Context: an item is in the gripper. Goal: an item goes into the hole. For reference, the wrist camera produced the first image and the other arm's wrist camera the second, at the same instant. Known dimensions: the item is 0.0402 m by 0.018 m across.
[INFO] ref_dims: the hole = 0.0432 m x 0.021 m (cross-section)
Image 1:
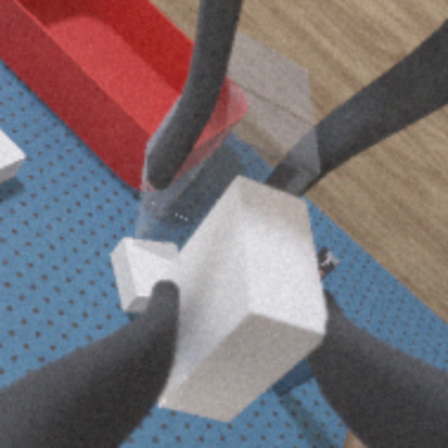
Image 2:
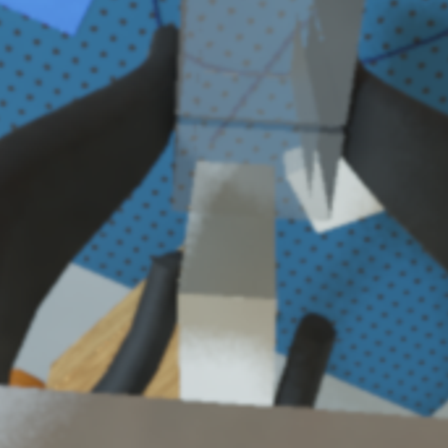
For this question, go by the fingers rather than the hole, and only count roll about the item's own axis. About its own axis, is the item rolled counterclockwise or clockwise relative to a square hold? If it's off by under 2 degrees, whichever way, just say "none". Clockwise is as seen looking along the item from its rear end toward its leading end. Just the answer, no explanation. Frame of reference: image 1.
clockwise
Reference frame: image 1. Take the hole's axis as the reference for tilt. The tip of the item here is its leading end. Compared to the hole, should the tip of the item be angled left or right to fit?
Right.
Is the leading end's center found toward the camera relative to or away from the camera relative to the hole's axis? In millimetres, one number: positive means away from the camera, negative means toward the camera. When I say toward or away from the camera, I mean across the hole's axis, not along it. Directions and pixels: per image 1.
-6.8
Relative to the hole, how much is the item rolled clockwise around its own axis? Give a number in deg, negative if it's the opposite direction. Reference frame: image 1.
-3
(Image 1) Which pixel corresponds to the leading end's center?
(228, 241)
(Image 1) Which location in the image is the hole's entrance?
(221, 211)
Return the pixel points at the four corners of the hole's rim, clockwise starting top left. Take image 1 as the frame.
(232, 141), (301, 176), (211, 269), (149, 243)
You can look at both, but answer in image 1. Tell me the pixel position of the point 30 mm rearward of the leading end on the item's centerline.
(236, 343)
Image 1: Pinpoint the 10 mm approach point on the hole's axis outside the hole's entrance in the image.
(220, 238)
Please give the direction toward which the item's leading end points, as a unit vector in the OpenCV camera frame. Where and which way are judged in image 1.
[0.00, -0.76, 0.65]
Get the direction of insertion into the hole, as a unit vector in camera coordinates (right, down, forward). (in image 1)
[0.06, -0.74, 0.67]
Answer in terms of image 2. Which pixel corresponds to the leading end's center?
(231, 222)
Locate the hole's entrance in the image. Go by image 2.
(246, 133)
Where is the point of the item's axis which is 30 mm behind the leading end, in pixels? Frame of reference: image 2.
(230, 328)
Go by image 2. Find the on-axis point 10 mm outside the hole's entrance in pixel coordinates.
(242, 172)
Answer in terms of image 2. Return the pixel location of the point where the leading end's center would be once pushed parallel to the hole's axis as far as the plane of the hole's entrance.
(237, 152)
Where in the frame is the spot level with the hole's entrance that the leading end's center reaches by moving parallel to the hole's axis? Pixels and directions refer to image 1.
(228, 193)
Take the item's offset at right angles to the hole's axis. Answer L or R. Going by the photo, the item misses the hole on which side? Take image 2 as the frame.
L
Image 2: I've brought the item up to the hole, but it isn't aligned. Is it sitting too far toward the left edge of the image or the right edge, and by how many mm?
The left edge, 1.3 mm
